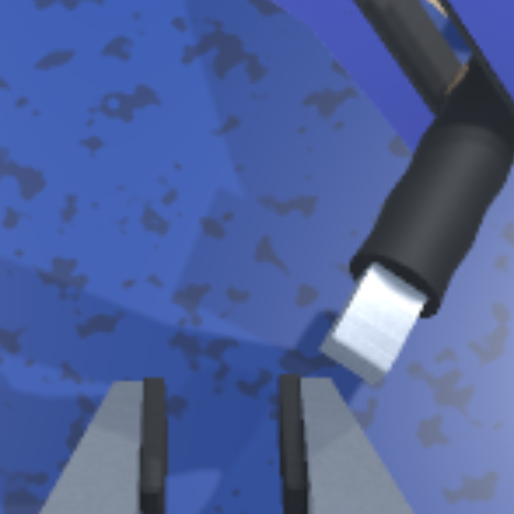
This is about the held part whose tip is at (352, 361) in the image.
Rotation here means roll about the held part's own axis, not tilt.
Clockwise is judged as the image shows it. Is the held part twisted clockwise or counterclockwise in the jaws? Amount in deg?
28° counterclockwise

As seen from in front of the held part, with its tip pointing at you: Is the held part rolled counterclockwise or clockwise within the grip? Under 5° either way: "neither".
counterclockwise
